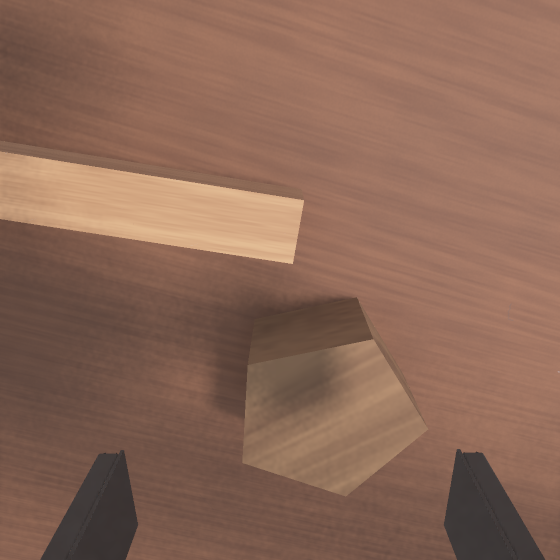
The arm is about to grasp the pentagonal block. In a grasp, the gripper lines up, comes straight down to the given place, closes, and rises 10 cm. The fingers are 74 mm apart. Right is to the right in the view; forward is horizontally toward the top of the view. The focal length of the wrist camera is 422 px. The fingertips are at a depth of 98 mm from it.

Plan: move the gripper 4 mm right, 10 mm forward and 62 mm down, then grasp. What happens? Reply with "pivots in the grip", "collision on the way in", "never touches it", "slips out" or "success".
slips out
